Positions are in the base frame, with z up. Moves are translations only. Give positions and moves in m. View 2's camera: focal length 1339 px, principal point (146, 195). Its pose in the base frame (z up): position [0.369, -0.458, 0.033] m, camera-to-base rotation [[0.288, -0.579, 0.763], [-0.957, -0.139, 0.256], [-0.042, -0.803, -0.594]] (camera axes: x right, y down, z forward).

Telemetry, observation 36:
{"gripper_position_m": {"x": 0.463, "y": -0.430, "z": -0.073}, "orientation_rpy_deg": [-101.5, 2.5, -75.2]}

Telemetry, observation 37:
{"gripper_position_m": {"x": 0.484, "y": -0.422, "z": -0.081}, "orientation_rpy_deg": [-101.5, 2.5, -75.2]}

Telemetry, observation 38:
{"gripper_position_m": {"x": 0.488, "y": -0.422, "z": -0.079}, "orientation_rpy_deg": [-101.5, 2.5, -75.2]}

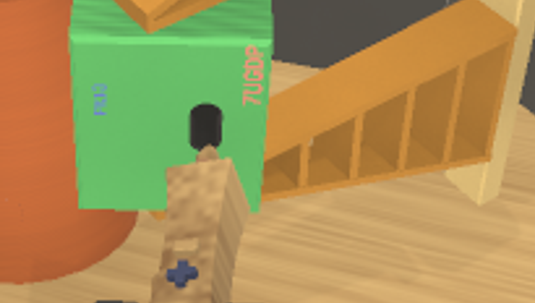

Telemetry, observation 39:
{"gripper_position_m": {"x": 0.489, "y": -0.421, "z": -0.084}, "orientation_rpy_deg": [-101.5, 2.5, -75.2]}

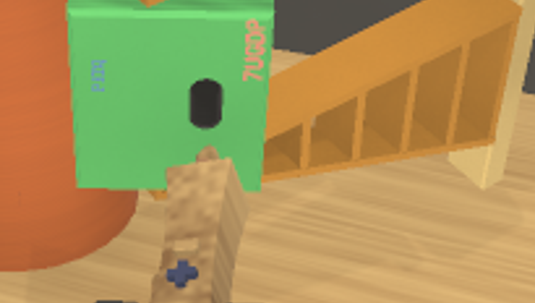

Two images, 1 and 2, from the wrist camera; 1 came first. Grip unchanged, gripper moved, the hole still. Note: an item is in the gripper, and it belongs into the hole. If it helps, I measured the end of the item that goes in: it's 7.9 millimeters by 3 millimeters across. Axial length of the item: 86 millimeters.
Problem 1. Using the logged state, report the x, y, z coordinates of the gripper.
{"x": 0.489, "y": -0.421, "z": -0.084}
